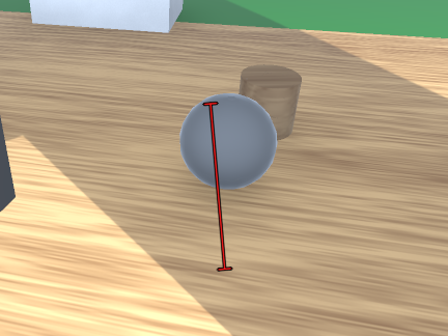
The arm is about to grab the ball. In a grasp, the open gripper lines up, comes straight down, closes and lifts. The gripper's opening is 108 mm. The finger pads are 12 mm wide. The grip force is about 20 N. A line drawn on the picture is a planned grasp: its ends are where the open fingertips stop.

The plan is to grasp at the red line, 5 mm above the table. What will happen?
It's held firmly, and lifts cleanly.
